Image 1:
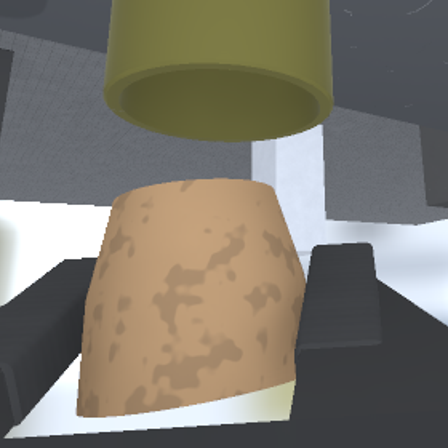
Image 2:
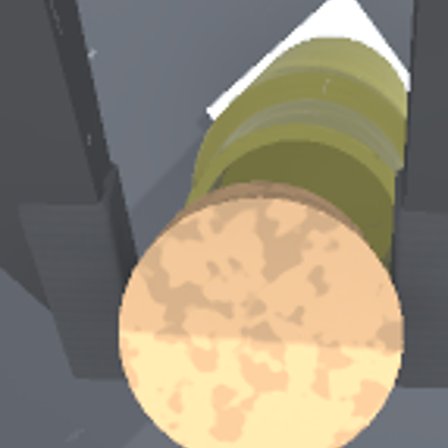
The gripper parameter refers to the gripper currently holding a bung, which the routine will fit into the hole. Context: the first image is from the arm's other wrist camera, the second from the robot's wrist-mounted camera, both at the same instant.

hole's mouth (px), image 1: (224, 110)
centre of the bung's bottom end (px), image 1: (197, 198)
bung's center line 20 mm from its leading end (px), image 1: (205, 350)
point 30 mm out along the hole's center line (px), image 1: (218, 324)
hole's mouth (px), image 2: (298, 248)
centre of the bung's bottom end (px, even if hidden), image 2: (264, 274)
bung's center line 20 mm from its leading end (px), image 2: (262, 328)
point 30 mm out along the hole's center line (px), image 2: (280, 319)
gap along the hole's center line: 13.1 mm
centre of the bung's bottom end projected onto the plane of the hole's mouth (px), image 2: (273, 247)
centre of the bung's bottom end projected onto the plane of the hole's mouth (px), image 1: (201, 111)
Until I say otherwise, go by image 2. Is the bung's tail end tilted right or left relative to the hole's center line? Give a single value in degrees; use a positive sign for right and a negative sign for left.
+5
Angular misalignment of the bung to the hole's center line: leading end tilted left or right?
left
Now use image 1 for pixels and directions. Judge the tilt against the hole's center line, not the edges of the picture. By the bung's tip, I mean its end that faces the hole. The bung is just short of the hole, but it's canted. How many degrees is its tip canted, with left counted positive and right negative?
+5°
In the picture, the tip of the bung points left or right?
left
